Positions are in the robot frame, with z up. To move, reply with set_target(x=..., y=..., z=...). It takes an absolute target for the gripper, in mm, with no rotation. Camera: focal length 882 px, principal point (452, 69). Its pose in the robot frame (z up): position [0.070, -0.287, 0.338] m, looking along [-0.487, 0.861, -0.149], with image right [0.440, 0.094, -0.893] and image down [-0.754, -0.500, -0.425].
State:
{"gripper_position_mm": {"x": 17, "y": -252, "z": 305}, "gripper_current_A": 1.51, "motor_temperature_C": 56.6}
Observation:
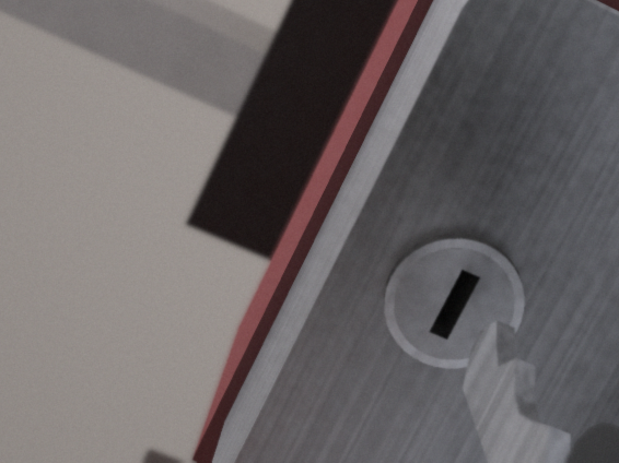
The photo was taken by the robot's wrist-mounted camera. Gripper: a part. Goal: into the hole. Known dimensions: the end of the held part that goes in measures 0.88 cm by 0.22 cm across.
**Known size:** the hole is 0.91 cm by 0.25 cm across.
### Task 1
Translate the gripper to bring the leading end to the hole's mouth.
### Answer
set_target(x=14, y=-245, z=308)
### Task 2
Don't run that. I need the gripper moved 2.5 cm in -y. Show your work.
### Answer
Now at {"x": 17, "y": -252, "z": 305}
Move by {"x": 0, "y": -25, "z": 0}
x: 17 + 0 = 17
y: -252 - 25 = -277
z: 305 + 0 = 305
So: set_target(x=17, y=-277, z=305)
